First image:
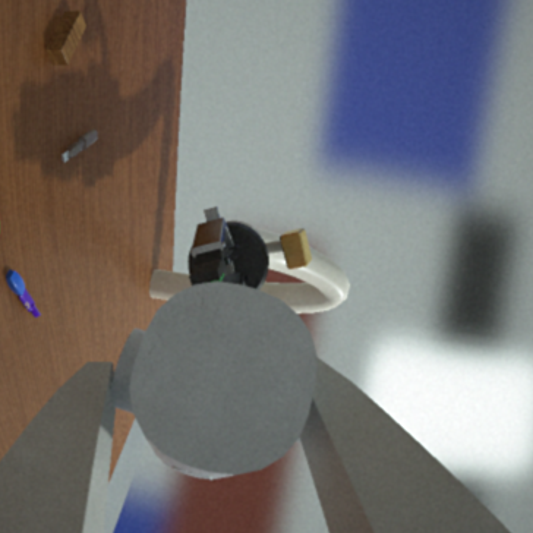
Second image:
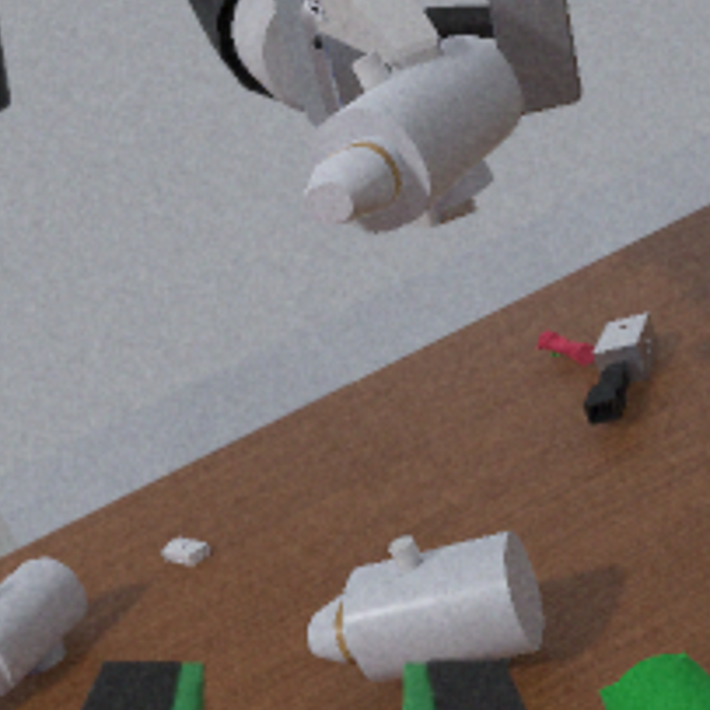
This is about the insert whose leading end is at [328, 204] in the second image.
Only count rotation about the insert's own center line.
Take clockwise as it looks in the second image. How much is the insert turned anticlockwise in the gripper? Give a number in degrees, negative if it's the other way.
19
